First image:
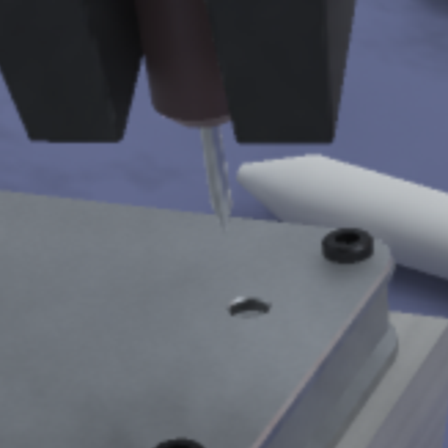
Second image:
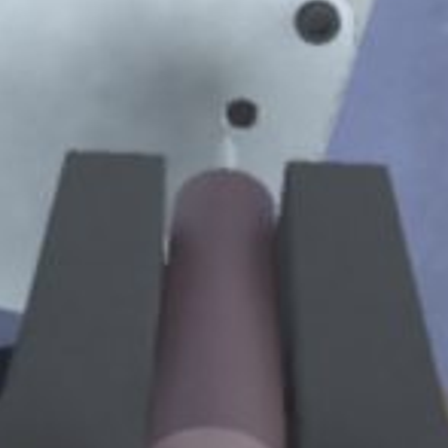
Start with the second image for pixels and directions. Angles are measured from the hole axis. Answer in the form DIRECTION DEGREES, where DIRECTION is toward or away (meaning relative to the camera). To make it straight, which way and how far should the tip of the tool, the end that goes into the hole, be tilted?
away 6
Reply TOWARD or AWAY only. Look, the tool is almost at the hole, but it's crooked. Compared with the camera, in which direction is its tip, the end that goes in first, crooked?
TOWARD
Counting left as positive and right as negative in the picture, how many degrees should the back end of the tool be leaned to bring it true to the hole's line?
-2°
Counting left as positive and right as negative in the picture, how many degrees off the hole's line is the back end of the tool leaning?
2°
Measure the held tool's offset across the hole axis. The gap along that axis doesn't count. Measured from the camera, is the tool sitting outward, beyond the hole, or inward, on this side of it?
Inward
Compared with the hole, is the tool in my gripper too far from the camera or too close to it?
It's too close to the camera.
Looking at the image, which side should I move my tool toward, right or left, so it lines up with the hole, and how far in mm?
Right, 2 mm
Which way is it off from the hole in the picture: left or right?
Left
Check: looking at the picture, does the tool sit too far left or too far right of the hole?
Too far left
